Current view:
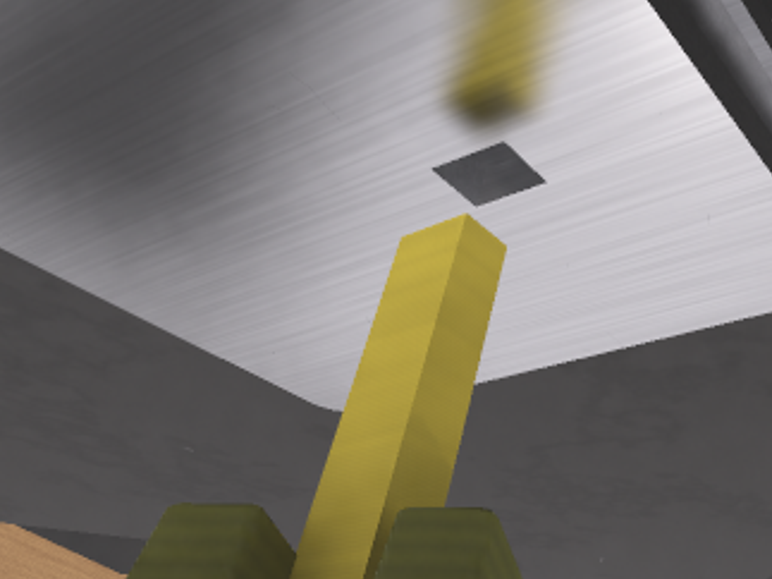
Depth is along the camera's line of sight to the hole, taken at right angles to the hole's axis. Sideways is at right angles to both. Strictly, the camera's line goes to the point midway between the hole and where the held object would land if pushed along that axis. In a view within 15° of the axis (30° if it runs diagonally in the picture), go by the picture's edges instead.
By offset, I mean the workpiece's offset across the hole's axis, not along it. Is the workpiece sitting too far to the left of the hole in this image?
Yes
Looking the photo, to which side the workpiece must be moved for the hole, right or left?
Right
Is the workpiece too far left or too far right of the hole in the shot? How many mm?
Left, 1.7 mm
